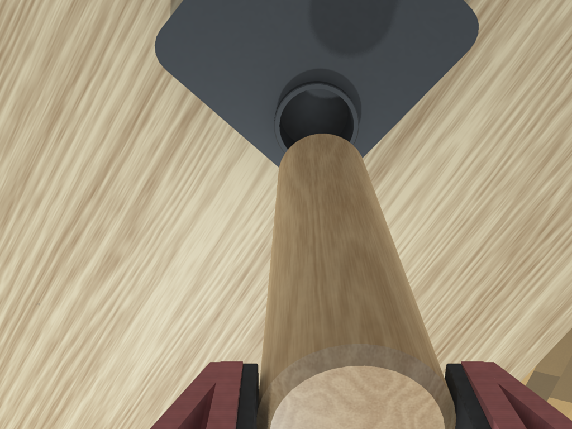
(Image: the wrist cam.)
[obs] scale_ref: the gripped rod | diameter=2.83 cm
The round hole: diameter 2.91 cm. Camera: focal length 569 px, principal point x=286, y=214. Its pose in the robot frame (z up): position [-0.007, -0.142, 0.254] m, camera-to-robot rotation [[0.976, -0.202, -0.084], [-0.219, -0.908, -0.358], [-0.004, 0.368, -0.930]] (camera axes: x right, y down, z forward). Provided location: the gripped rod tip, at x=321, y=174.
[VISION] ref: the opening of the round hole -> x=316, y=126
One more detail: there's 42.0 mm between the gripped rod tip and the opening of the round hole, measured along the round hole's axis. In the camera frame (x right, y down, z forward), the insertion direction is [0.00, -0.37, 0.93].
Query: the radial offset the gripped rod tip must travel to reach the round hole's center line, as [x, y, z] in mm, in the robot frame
[1.5, 6.2, 0.0]

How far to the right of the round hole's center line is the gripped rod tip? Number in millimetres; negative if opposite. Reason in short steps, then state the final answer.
Tip at x=321, y=174, round hole at x=316, y=126
Gap along the axis ≈ 42.0 mm
Pushed straight in, it lands at x=315, y=142
Its miss has a component of 0.4 px to the left
Scale that way ≈ 2.55 px/mm
Offset = 0.4 / 2.55 = 0.2 mm
Final answer: -0.2

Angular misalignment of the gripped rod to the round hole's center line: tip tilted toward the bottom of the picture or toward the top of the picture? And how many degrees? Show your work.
Tip at x=321, y=174
50 mm back along its center line: x=330, y=239
If it were straight, that would be at x=332, y=236
The difference has a component of 3.0 px toward the bottom of the picture
At about 3.75 px/mm, that's 3.0 / 3.75 = 0.8 mm
Its rear end leans asin(0.8 / 50) = 1° that way, so its tip points toward the top of the picture
Final answer: Up, 1 degree

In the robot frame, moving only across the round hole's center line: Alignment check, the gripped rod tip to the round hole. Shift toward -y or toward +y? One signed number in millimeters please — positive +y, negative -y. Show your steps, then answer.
Move to the right ≈ 0.1 mm, along [0.98, -0.22, 0.00]
Move toward the bottom of the picture ≈ -6.3 mm, along [-0.22, -0.98, 0.00]
y: 0.1 × -0.22 + -6.3 × -0.98 = 6.2 mm
Final answer: 6.2

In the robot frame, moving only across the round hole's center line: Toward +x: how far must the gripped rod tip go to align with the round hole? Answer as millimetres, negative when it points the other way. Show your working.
Move to the right ≈ 0.1 mm, along [0.98, -0.22, 0.00]
Move toward the bottom of the picture ≈ -6.3 mm, along [-0.22, -0.98, 0.00]
x: 0.1 × 0.98 + -6.3 × -0.22 = 1.5 mm
Final answer: 1.5

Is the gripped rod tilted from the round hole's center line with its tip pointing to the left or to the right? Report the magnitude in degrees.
Right, 1 degree

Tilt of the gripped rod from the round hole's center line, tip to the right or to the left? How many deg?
Right, 1 degree

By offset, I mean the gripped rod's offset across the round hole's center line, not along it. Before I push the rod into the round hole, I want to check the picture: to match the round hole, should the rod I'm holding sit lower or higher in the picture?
higher

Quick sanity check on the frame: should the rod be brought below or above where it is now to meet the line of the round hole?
Above
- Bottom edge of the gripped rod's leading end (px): x=320, y=209
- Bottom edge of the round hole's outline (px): x=315, y=162
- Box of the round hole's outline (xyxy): [279, 88, 353, 162]
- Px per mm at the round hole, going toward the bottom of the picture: 2.5
